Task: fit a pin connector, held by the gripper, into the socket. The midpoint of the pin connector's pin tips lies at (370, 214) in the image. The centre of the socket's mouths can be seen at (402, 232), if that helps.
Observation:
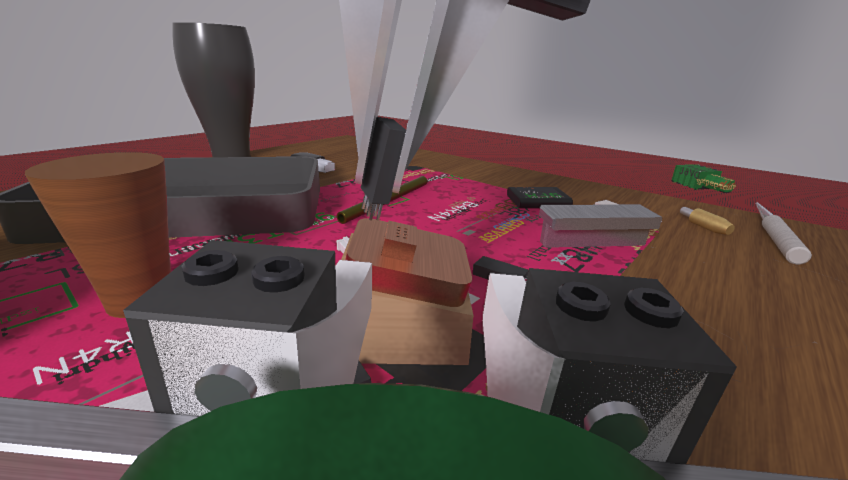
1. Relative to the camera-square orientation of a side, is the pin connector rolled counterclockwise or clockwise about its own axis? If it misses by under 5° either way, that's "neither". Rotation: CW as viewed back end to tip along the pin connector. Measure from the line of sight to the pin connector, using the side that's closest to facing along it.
Counterclockwise

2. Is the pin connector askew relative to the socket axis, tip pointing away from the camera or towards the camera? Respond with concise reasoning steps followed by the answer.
If it were straight, the pin connector would be seen about 68° from end-on
It's seen about 64° from end-on
Its back end leans 68 - 64 = 4° towards the camera, so its tip points away from the camera
So: Away

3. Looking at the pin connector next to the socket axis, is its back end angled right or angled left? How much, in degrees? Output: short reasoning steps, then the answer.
Tip at (370, 214)
30 mm back along its center line: (391, 127)
If it were straight, that would be at (389, 125)
The difference has a component of 2.7 px right
At about 3.31 px/mm, that's 2.7 / 3.31 = 0.8 mm
Its back end leans asin(0.8 / 30) = 2° that way, so its tip points left
So: Right, 2°

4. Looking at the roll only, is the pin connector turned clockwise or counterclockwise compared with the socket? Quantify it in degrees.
Counterclockwise, 28°

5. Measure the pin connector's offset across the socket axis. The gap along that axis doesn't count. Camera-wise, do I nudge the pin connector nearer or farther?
farther

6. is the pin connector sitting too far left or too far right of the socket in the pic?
too far left

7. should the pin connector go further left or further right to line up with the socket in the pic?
further right

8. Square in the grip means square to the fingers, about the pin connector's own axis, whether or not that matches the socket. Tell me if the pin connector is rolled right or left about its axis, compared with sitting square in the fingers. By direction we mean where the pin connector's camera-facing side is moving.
Right
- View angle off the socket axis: 66°
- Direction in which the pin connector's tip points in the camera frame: [-0.27, 0.85, 0.45]
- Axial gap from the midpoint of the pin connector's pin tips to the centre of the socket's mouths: 4.6 mm
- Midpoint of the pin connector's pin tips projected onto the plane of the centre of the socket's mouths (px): (367, 226)
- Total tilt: 5°
